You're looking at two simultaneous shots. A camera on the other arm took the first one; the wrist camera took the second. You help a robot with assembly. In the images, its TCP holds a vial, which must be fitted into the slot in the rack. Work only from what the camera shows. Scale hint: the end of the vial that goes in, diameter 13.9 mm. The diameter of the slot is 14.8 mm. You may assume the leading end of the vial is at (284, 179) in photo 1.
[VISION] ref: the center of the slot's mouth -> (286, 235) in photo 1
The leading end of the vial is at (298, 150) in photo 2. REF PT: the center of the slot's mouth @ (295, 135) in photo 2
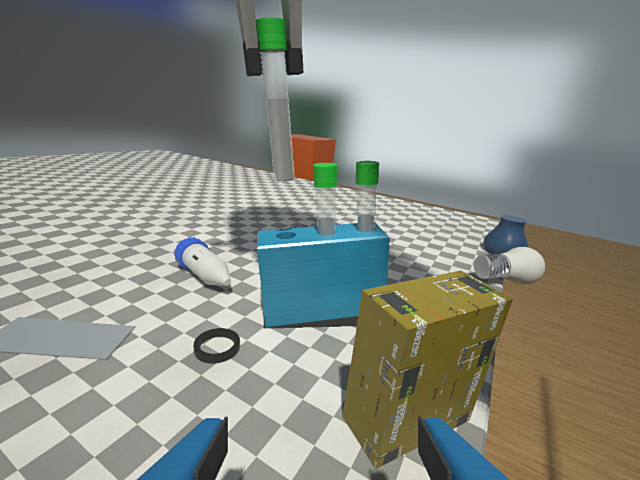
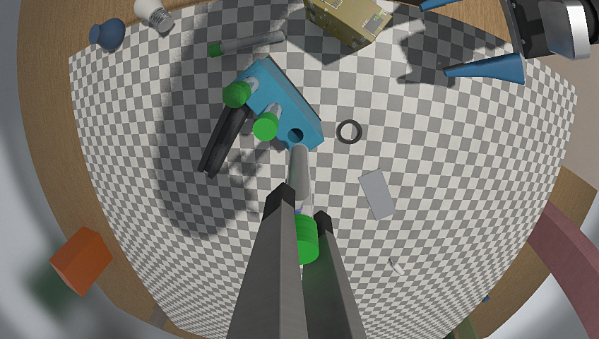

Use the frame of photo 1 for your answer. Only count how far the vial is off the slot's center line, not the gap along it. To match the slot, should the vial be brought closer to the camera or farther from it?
Farther
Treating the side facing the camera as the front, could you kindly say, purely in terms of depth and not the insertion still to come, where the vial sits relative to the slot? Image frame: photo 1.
In front of it
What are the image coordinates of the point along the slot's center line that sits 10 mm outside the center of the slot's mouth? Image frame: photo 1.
(285, 222)
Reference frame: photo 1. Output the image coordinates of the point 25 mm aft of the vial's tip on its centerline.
(280, 141)
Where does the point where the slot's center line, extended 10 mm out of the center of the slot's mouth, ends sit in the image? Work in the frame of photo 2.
(295, 139)
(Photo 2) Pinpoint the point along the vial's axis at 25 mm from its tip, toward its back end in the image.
(298, 168)
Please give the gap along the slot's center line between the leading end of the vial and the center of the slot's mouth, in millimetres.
43.2
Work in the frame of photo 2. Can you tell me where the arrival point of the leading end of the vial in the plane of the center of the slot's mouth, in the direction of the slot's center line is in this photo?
(299, 130)
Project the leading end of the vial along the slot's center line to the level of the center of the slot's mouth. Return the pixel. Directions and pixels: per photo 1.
(288, 238)
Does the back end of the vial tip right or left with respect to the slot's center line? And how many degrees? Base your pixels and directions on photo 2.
0.9° right
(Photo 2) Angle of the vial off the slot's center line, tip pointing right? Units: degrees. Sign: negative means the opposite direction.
-0.9
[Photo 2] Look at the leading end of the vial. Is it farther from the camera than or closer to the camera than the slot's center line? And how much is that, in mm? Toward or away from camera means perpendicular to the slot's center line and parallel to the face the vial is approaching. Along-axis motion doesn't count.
5.3 mm closer
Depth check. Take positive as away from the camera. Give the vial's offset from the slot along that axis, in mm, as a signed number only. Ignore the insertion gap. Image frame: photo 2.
-5.3
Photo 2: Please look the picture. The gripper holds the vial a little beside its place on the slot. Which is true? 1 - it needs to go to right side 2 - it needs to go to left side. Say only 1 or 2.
2
